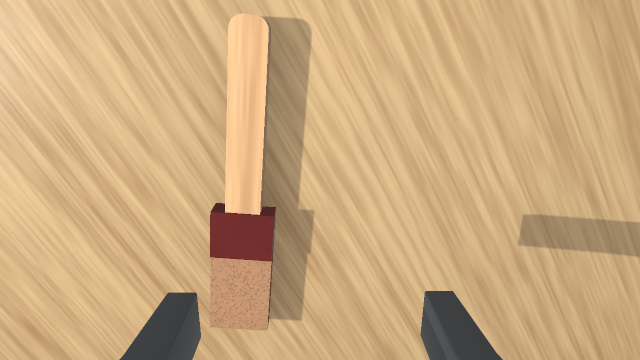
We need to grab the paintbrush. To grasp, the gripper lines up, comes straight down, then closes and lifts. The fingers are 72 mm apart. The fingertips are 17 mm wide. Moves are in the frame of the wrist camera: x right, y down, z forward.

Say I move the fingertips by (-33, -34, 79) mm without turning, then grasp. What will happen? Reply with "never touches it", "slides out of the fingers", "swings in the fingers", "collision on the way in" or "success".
success

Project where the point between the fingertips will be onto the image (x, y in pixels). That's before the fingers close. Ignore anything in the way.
(250, 198)

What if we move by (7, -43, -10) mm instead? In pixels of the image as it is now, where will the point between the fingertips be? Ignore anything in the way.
(334, 180)
